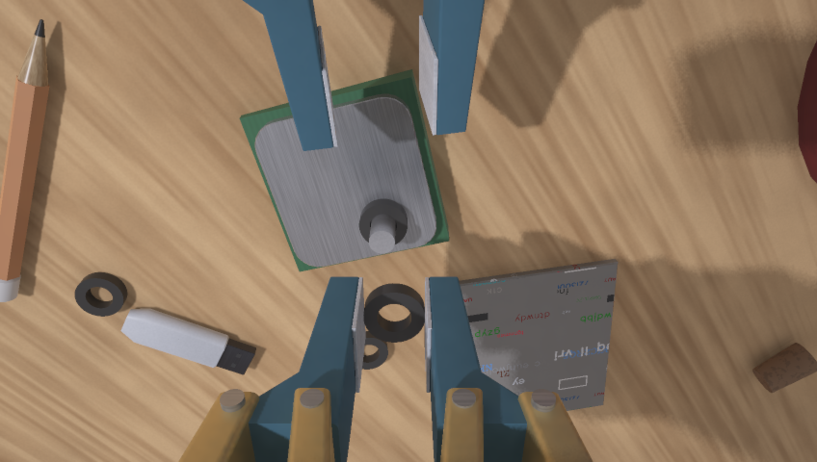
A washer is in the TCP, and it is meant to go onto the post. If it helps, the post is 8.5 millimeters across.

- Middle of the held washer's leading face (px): [394, 307]
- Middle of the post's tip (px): [381, 242]
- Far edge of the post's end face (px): [381, 253]
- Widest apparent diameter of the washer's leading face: 60 px
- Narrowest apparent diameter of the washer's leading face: 49 px
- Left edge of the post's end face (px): [368, 241]
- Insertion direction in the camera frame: [0.00, -0.47, 0.88]
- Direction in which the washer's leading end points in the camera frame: [0.00, -0.47, 0.88]
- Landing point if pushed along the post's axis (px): [396, 251]

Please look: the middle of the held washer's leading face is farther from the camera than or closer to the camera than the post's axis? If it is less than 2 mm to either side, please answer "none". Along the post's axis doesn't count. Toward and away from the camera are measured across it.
Farther

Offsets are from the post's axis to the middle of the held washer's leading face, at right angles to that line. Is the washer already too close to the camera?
No

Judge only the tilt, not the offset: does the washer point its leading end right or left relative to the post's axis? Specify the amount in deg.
0.0 deg

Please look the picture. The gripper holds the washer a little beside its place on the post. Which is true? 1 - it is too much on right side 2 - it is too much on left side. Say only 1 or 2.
1

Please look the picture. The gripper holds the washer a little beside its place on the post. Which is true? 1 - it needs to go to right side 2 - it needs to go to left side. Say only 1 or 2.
2
